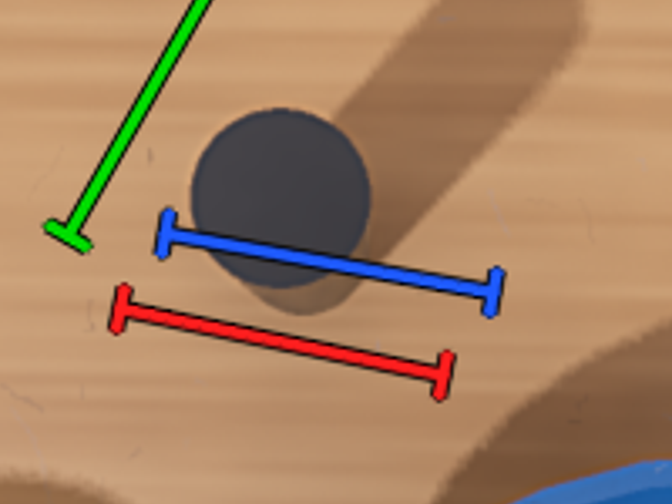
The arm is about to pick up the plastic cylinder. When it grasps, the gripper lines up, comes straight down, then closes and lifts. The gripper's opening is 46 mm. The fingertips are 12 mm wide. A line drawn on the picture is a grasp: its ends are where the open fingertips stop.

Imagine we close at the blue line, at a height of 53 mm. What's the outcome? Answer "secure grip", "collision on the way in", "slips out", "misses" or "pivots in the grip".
secure grip
